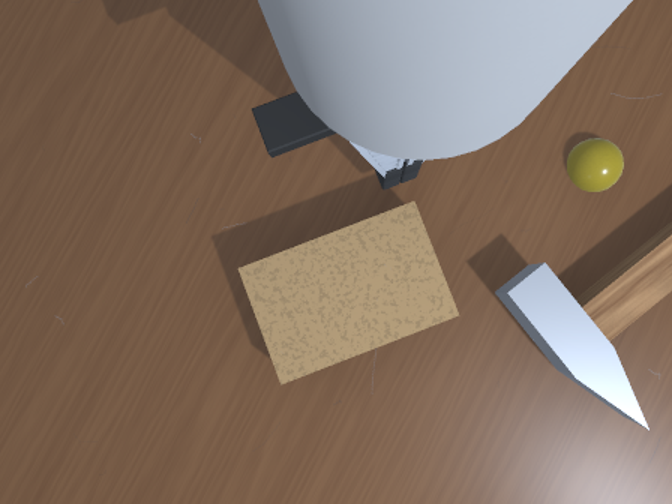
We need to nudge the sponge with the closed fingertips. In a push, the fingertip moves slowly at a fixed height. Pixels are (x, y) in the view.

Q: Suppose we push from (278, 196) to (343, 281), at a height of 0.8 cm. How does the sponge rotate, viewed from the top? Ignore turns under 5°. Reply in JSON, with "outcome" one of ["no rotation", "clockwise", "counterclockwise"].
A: {"outcome": "no rotation"}

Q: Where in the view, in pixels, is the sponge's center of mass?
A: (349, 291)
